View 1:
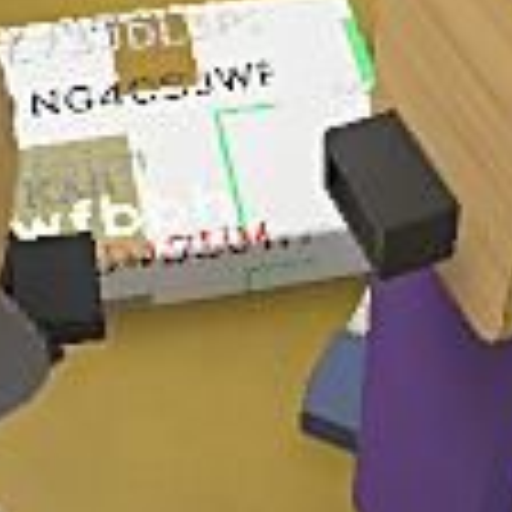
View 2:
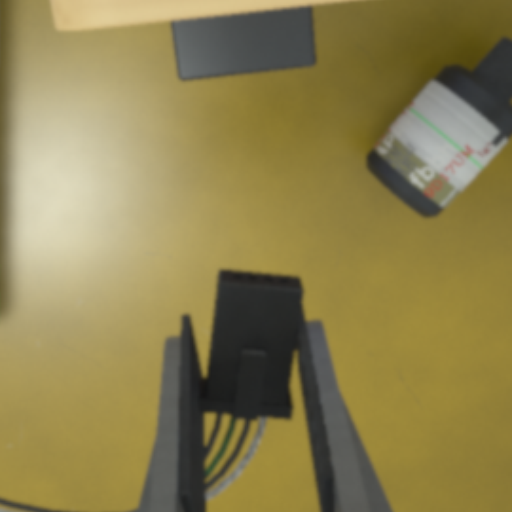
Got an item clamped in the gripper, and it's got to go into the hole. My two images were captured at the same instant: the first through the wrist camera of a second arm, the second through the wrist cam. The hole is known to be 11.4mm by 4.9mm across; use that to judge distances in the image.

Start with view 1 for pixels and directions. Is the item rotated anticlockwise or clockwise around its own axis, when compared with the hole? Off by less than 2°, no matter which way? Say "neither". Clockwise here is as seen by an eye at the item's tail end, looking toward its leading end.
neither

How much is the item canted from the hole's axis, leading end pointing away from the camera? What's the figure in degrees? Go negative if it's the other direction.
-6

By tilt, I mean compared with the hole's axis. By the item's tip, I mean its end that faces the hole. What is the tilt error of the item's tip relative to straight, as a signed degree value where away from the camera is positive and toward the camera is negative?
-6°

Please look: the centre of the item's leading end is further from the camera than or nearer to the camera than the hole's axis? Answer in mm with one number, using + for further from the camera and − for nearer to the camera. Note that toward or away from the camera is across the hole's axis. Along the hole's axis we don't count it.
1.4

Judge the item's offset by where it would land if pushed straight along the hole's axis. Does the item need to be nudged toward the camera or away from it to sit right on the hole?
Toward it

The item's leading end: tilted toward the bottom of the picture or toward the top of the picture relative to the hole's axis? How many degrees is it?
Down, 12°

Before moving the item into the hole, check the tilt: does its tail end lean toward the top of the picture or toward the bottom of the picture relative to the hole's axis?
Up
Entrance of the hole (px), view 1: [351, 205]
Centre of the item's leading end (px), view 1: [99, 284]
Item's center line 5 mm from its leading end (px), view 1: [49, 290]
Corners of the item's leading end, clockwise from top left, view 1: [93, 228], [103, 315], [105, 342], [95, 256]
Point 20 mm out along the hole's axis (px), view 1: [170, 264]
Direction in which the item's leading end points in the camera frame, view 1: [0.98, -0.10, 0.16]
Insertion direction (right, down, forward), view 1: [0.92, -0.29, 0.27]
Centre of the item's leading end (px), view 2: [260, 278]
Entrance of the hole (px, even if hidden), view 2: [246, 68]
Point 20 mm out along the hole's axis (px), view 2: [263, 228]
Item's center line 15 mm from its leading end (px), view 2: [247, 382]
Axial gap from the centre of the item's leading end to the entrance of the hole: 27.2 mm
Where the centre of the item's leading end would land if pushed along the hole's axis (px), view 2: [237, 68]
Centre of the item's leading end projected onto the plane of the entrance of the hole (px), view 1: [346, 204]
